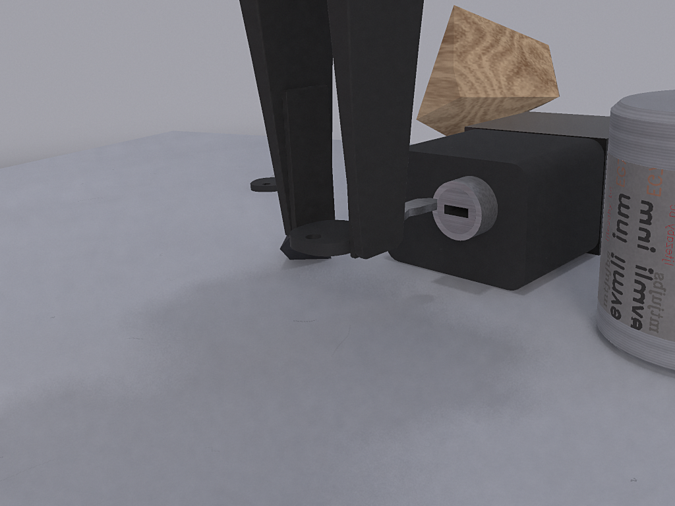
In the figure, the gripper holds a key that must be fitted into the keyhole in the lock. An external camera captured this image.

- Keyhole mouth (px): (456, 211)
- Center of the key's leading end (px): (433, 202)
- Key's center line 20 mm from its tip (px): (386, 218)
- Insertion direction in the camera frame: [0.71, -0.26, 0.66]
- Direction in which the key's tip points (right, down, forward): [0.71, -0.26, 0.66]
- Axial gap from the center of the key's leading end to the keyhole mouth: 8.1 mm
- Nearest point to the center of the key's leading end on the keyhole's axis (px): (438, 217)
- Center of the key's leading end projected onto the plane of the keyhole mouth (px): (451, 196)
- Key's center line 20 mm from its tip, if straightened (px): (386, 218)

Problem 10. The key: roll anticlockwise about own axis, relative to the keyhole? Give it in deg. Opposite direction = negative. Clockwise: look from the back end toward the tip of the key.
0.0
